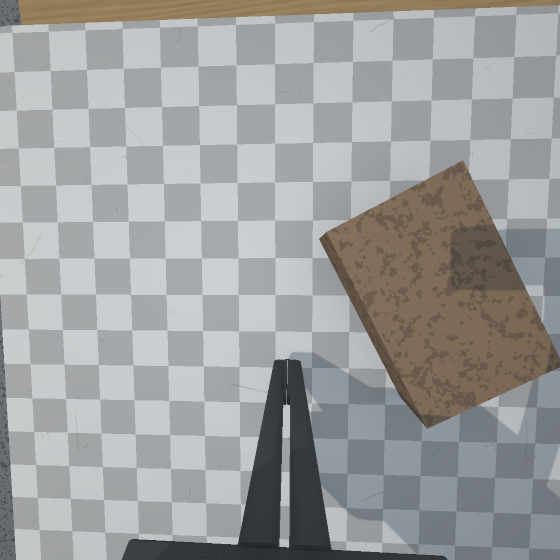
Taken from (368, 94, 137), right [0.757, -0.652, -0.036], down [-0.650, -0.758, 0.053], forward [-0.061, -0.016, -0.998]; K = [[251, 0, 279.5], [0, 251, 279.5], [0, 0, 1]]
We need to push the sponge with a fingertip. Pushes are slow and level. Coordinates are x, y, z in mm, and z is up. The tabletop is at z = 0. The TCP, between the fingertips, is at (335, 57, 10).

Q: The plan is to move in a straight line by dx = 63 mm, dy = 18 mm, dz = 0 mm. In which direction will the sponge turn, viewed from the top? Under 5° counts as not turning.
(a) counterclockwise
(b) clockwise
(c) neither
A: b

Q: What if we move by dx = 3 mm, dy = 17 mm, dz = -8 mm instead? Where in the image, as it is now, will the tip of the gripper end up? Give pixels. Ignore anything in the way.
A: (270, 331)

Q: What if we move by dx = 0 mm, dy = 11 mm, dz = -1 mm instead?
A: (272, 346)
